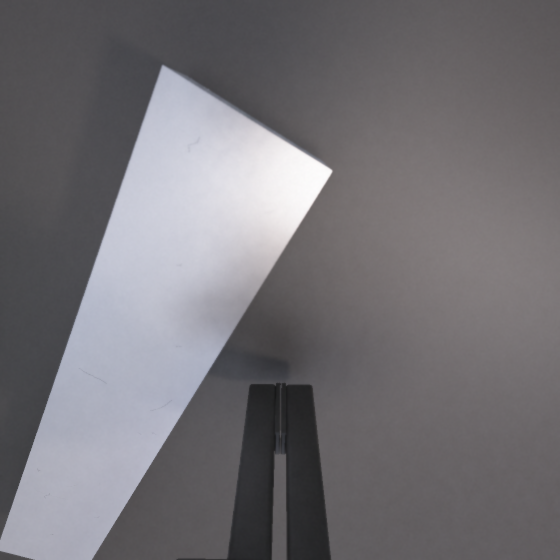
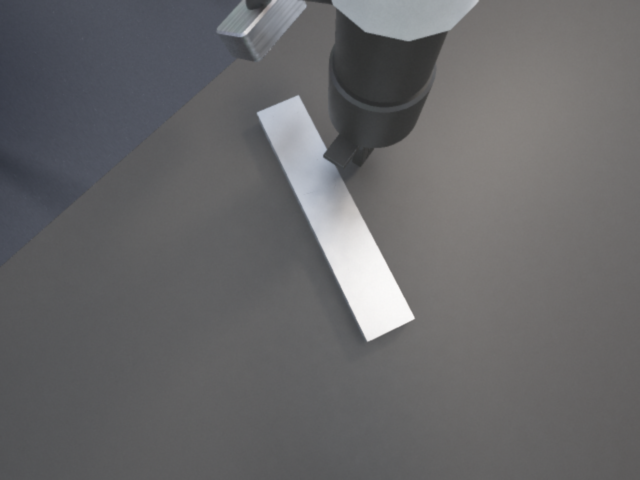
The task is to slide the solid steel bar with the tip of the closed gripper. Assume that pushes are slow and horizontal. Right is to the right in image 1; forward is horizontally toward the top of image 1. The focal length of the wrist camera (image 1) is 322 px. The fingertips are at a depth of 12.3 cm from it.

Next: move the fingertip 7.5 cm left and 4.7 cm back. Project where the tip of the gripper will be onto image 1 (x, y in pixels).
(113, 468)

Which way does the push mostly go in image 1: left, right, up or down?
left

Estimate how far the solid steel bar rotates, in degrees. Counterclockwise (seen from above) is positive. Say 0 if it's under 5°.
-10
